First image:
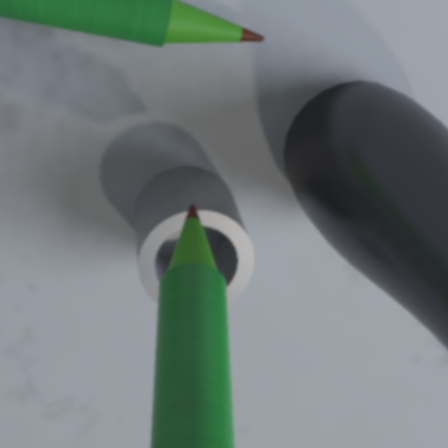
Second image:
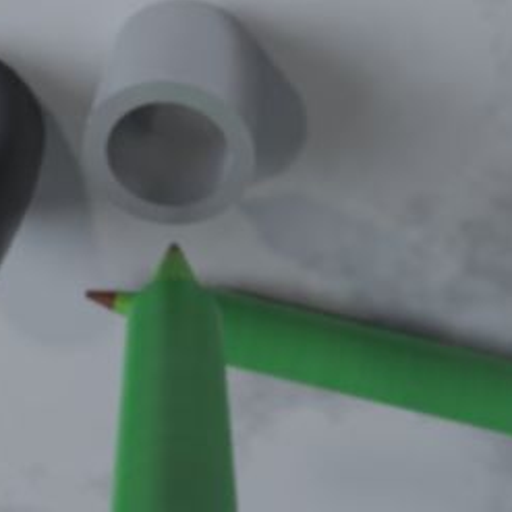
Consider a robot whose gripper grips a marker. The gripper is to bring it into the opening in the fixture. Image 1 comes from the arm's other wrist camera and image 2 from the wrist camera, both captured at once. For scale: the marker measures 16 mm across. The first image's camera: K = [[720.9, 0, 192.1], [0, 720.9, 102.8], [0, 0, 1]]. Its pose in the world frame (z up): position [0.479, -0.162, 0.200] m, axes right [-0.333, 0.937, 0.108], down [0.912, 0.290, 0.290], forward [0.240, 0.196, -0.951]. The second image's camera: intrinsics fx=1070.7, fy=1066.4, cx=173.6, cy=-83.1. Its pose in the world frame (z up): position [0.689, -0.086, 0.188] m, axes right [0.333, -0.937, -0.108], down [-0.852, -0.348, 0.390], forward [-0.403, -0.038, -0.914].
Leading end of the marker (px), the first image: (192, 206)
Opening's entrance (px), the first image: (196, 263)
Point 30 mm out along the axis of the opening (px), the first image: (210, 326)
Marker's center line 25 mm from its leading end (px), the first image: (192, 274)
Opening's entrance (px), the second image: (168, 155)
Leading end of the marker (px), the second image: (174, 246)
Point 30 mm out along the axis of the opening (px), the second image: (147, 263)
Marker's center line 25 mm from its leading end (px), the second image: (174, 310)
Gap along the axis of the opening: 2.9 mm
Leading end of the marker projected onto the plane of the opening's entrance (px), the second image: (175, 236)
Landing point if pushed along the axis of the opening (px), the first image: (191, 201)
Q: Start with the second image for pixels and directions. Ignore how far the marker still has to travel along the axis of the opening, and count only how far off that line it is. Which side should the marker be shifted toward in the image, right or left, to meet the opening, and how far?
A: Left, 4.1 mm
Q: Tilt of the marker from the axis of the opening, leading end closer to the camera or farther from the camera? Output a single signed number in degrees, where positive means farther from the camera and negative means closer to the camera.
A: 16.1
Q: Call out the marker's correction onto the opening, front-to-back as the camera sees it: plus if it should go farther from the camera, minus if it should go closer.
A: -18.7 mm
